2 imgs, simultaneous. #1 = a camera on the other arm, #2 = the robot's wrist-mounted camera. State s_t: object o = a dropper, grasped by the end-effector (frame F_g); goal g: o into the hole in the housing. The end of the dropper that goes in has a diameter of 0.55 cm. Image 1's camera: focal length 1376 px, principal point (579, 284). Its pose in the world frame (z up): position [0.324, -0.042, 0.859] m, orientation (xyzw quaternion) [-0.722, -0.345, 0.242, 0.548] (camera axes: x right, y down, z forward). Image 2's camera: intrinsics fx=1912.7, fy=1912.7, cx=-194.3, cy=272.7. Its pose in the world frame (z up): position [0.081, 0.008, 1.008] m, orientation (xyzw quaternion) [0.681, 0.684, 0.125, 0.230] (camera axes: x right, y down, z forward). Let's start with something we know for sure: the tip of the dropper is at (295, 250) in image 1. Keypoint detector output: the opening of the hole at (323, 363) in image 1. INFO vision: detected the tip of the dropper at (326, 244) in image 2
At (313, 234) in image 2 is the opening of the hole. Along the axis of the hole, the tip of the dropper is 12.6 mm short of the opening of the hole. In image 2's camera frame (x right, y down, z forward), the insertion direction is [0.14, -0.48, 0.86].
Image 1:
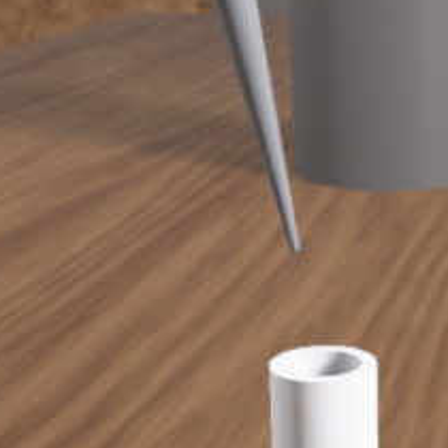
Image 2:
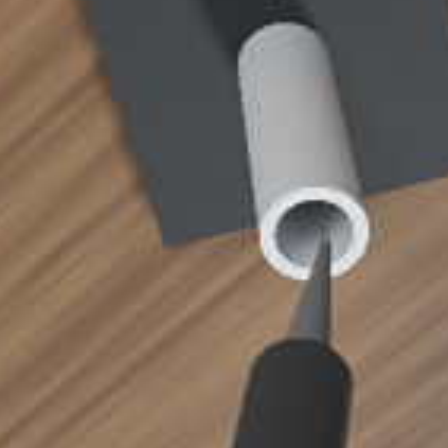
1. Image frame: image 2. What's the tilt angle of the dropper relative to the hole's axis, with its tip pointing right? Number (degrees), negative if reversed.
7
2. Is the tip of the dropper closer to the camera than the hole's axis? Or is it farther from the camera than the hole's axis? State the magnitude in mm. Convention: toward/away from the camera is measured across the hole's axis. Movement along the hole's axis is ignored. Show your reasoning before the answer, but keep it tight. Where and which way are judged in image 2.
Image 2: tip at (326, 244), hole at (313, 234)
Image 1: tip at (295, 250), hole at (323, 363)
Let g be the gap along the axis, d the offset away from image 2's camera, and s the offset to the right in image 2
s ≈ 1.1 mm
In image 2 it looks 1.3 mm out along the axis: 0.47 g + 0.88 d = 1.3
In image 1 it looks 13.5 mm out along the axis: 0.94 g - 0.24 d + 0.23 s = 13.5
Solving: g = 12.7 mm, d = -5.3 mm
So: 5.3 mm closer
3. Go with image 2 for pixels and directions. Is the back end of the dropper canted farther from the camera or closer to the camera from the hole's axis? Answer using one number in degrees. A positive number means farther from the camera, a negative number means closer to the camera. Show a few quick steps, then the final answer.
Tip at (326, 244)
30 mm back along its center line: (306, 352)
If it were straight, that would be at (354, 390)
The difference has a component of 41.4 px closer to the camera
At about 8.78 px/mm, that's 41.4 / 8.78 = 4.7 mm
Its back end leans asin(4.7 / 30) = 9° that way, so its tip points farther from the camera
So: -9
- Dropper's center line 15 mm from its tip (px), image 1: (265, 126)
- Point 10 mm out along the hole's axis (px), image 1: (321, 281)
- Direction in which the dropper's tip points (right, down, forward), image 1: [0.17, 0.94, 0.29]
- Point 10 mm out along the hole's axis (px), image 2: (321, 275)
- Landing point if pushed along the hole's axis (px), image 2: (316, 192)
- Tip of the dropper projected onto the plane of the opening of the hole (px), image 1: (298, 351)
